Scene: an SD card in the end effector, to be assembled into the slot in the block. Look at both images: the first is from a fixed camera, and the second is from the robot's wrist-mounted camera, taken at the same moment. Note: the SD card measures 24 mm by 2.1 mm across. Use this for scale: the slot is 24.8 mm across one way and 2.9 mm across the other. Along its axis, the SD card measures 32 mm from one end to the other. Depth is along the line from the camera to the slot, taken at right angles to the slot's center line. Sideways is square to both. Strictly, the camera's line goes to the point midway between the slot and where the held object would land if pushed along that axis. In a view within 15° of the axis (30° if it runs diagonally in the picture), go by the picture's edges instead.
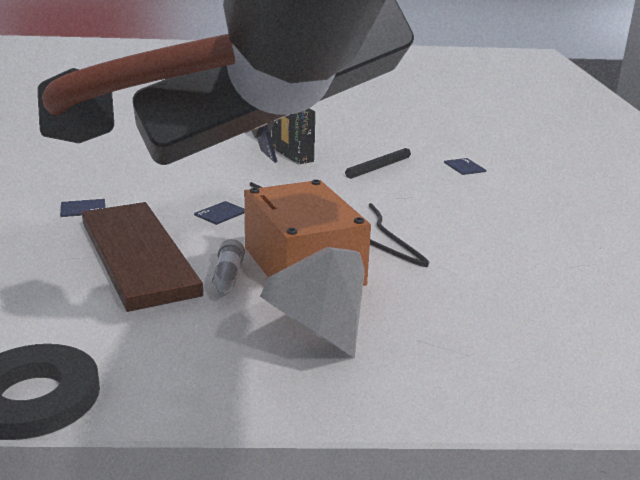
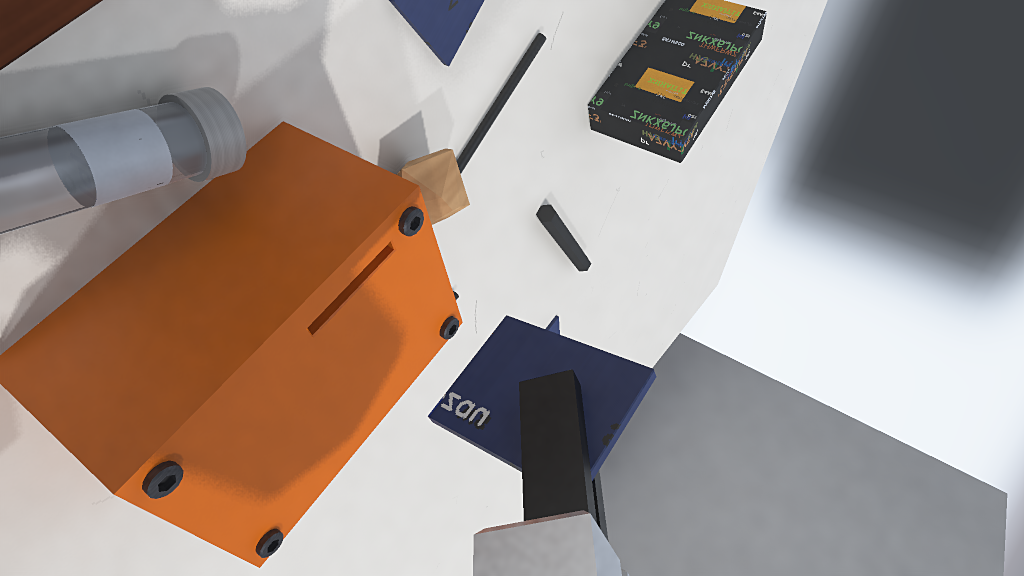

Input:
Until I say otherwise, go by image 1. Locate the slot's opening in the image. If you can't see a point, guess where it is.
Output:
(267, 201)

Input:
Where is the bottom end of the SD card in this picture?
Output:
(269, 156)

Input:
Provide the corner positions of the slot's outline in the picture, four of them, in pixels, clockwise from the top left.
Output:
(259, 194), (263, 194), (277, 208), (272, 209)

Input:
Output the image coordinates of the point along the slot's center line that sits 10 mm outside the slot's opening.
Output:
(268, 187)

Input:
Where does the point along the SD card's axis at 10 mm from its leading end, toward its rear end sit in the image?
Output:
(264, 141)

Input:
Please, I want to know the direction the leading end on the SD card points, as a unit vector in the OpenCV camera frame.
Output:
[0.23, 0.81, 0.53]

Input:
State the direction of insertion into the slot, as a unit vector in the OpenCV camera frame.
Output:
[-0.03, 0.90, 0.44]

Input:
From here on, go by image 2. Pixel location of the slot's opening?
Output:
(353, 287)

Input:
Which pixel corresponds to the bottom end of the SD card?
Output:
(470, 366)

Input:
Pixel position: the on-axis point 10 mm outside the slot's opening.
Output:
(390, 308)

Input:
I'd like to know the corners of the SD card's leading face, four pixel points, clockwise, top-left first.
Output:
(505, 314), (509, 321), (431, 422), (426, 415)

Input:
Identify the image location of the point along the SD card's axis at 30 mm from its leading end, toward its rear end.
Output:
(607, 428)

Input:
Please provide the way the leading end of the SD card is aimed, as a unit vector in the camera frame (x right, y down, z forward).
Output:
[-0.75, -0.24, 0.62]

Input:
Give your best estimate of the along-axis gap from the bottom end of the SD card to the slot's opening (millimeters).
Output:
31 mm

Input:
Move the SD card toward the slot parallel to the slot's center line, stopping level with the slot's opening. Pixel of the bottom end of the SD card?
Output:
(348, 293)

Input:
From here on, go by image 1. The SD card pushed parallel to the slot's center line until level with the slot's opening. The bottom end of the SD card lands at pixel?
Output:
(269, 202)

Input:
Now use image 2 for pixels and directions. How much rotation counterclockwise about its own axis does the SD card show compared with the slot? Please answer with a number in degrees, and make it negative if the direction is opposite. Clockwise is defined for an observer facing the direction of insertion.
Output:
+1

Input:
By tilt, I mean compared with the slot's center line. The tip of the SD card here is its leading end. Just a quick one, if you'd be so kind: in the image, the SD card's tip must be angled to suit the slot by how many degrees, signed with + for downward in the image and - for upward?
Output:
-5°

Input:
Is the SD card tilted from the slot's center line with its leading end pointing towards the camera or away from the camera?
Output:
away

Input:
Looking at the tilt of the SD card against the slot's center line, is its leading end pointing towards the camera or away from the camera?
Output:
away

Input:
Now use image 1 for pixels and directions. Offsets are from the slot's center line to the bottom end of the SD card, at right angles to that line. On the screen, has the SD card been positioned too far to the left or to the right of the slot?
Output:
It has been positioned too far to the right.

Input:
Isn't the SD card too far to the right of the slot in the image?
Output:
Yes
